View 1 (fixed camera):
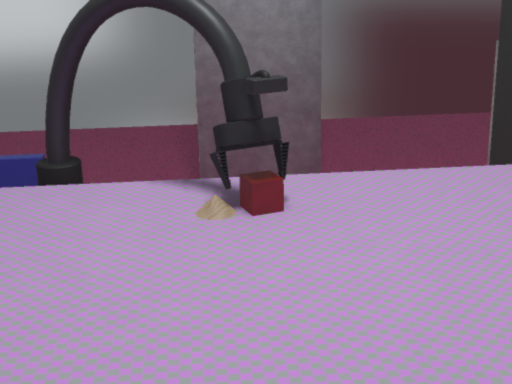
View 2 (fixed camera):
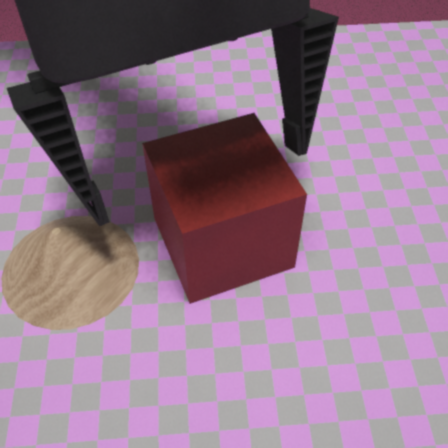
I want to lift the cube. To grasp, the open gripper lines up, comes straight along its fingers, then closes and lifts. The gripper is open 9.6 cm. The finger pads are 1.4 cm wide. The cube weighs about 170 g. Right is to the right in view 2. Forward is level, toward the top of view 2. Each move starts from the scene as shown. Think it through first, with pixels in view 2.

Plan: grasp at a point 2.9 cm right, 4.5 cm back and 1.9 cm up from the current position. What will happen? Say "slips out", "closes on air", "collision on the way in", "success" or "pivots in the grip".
Open fingertips: (158, 274) and (370, 193)
Their height above the table: 6.2 cm
Way in: clear.
Between the pads: nothing. They close 0.8 cm to the side of it.
Answer: closes on air

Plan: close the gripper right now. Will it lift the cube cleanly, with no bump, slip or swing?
Open fingertips: (106, 215) and (291, 151)
Their height above the table: 4.2 cm
Way in: clear.
The fingers overlap it by 1.8 cm from their tips.
Width at the pads: 5.7 cm
Once gripped, the pads press on it head-on.
Weight: about 170 g
Center of mass: (222, 208)
The pads can hold that.
Answer: Yes

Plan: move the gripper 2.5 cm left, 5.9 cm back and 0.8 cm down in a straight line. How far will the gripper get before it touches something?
Path of the gripper's tip: (202, 182) to (141, 298)
Height above the table: 4.2 cm to 3.5 cm
After 1.8 cm, a finger hits the cube at (269, 145).
Answer: About 1.8 cm

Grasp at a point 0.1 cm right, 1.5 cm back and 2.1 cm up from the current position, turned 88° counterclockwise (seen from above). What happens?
Open fingertips: (164, 107) and (249, 258)
Their height above the table: 6.4 cm
Way in: clear.
Between the pads: nothing. They close 0.4 cm short of it.
Answer: The fingers miss it, and close on air.

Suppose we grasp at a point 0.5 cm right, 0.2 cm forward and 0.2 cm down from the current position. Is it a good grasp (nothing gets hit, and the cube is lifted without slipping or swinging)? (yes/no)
Open fingertips: (119, 213) and (301, 150)
Their height above the table: 4.1 cm
Way in: clear.
The fingers overlap it by 2.0 cm from their tips.
Width at the pads: 5.7 cm
Once gripped, the pads press on it head-on.
Weight: about 170 g
Center of mass: (222, 208)
The pads can hold that.
Answer: yes
